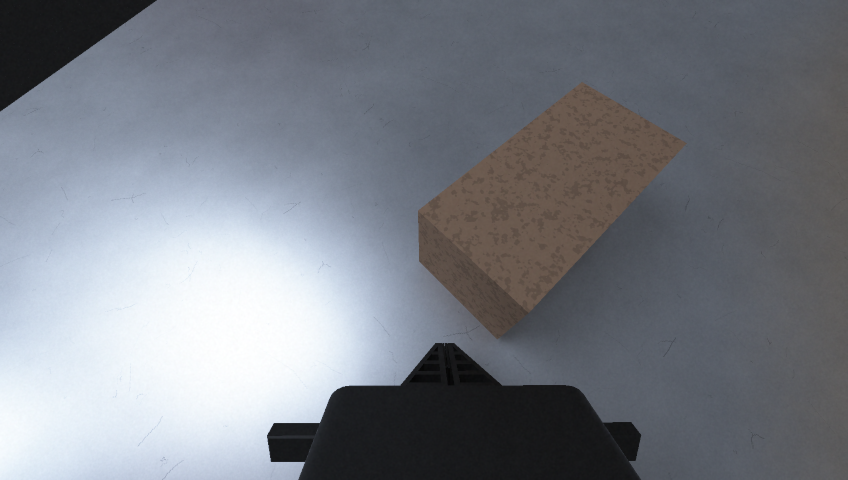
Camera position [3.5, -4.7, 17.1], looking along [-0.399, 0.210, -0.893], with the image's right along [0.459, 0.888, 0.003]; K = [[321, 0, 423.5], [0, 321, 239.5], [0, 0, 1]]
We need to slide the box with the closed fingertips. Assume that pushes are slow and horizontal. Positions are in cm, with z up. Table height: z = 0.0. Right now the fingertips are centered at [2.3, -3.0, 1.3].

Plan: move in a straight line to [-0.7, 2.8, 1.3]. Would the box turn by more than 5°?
No.
